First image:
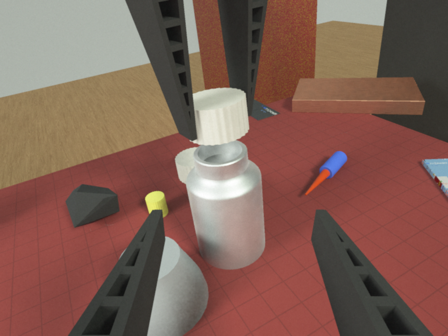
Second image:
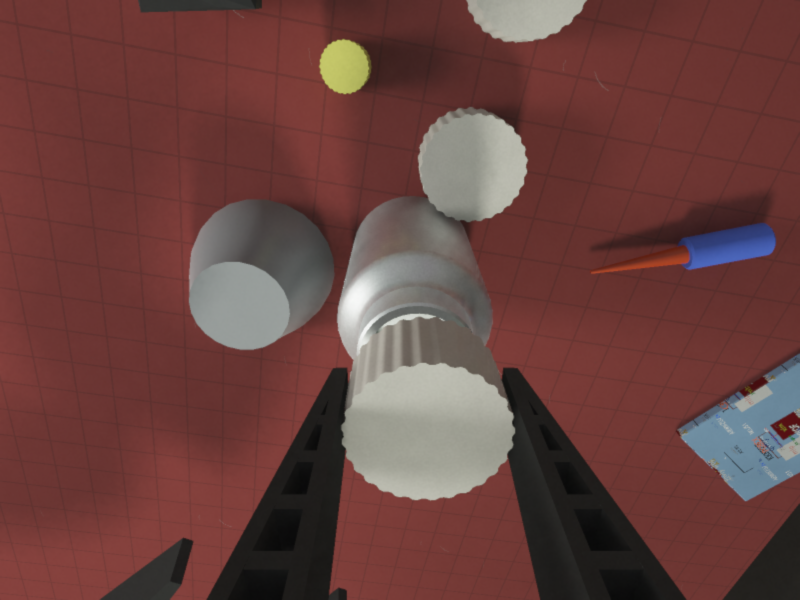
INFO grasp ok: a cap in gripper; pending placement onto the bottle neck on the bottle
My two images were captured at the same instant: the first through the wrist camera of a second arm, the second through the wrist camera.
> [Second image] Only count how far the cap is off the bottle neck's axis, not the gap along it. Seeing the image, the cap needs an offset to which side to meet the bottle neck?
The left
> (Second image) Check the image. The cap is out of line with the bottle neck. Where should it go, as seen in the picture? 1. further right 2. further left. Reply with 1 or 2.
2
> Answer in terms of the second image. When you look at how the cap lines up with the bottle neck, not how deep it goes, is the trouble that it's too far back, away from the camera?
No
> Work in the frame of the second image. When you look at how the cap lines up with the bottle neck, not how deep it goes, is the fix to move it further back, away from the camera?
Yes
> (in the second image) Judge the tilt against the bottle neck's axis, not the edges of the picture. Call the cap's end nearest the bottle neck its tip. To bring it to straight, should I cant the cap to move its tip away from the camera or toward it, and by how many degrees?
Tip toward the camera, 2.4°
